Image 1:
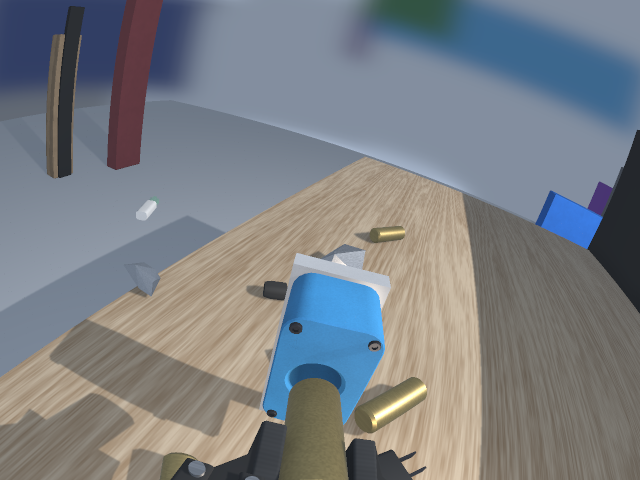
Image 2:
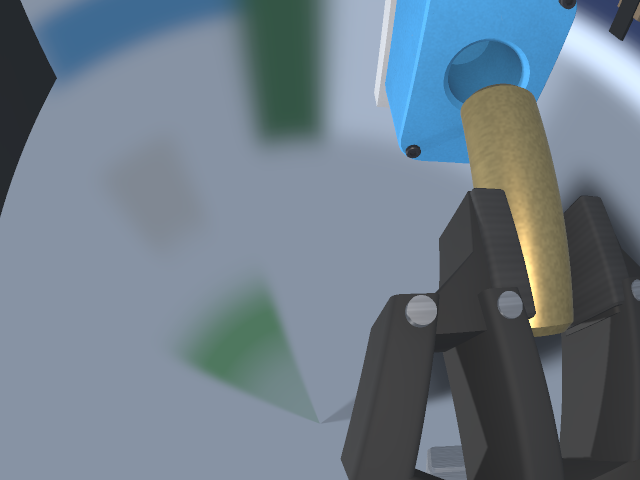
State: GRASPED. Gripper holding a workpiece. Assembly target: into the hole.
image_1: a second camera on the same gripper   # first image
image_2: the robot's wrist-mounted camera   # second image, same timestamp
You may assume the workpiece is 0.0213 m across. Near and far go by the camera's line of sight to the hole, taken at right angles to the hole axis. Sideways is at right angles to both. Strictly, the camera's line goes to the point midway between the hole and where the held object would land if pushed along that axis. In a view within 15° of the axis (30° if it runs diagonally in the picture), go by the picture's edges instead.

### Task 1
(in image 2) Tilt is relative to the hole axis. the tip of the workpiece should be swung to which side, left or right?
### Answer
left
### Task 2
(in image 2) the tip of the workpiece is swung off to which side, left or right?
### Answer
right
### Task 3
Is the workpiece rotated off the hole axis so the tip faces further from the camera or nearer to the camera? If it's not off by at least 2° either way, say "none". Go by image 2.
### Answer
Nearer
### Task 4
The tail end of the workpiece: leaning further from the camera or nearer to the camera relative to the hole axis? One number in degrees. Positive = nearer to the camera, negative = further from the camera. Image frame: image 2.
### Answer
-14
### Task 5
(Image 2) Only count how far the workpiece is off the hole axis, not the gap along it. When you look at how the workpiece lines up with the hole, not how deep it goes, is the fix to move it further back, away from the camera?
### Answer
No
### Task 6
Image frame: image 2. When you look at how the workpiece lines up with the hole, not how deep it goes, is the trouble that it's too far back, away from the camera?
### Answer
Yes
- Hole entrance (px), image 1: [315, 383]
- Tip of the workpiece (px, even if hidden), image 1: [314, 396]
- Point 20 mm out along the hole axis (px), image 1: [310, 420]
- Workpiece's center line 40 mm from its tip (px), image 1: [312, 463]
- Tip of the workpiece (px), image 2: [496, 102]
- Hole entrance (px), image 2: [488, 79]
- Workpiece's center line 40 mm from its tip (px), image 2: [524, 252]
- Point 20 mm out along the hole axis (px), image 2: [515, 125]
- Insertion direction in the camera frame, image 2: [0.00, -0.86, 0.51]
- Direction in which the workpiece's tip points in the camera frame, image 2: [0.00, -0.98, 0.21]
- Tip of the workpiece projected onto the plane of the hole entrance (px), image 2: [486, 84]
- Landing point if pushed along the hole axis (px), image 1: [316, 381]
